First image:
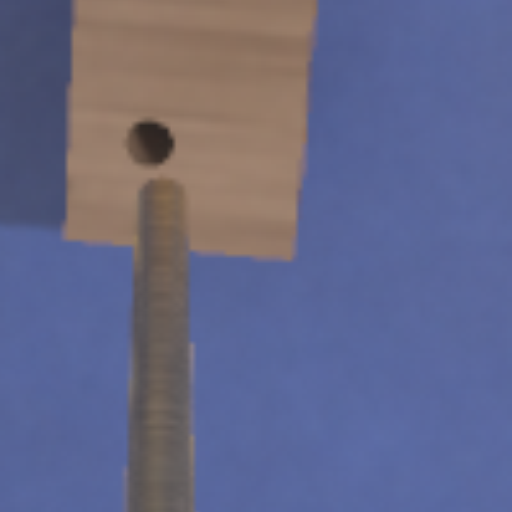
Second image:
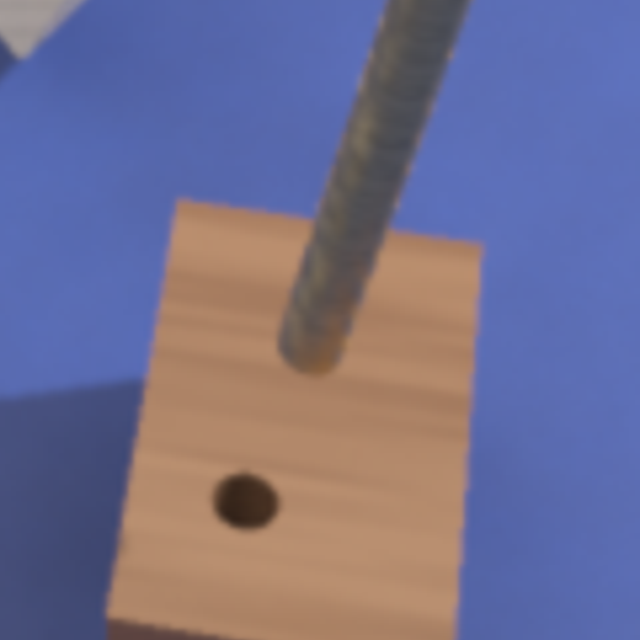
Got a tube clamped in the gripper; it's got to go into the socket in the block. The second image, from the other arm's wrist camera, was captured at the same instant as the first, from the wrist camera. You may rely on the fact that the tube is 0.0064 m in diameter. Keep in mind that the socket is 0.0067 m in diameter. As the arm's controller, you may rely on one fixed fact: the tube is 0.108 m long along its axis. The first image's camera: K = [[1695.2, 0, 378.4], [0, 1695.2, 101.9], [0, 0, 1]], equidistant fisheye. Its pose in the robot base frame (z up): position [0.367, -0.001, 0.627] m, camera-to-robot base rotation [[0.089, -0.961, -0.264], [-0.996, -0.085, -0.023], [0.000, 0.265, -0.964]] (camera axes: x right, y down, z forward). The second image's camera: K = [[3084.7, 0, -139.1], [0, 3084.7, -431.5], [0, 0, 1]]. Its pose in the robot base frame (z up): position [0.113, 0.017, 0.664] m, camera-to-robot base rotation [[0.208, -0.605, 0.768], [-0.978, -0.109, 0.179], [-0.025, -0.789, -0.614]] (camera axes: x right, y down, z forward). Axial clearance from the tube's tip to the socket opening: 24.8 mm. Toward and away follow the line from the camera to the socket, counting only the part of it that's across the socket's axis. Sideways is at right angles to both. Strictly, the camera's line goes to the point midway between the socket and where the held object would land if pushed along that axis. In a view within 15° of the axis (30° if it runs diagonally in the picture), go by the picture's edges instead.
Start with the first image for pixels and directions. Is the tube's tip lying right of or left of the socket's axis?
right

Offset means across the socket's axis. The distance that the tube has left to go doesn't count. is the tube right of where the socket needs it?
yes

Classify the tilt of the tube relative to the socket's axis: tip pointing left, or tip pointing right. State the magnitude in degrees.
left, 9 degrees

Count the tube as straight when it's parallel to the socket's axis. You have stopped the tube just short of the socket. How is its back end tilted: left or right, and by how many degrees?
Right, 9°

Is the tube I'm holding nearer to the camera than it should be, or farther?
It's nearer than it should be.

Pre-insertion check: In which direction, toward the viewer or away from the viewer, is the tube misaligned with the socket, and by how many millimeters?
Toward the viewer, 2.0 mm

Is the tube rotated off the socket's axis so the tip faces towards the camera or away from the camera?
towards
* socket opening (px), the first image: [149, 143]
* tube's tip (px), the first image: [161, 200]
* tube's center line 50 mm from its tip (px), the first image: [160, 428]
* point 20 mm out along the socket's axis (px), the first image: [129, 189]
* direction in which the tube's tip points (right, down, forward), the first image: [-0.11, -0.39, 0.91]
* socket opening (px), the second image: [245, 501]
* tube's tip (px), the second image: [310, 344]
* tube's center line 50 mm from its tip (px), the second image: [417, 34]
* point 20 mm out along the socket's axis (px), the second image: [256, 373]
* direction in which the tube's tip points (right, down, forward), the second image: [-0.07, 0.69, 0.73]
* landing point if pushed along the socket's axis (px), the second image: [293, 505]
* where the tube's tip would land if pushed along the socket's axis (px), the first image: [183, 143]

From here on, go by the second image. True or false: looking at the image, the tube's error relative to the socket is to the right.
True

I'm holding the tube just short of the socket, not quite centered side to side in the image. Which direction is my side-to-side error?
Rightward.
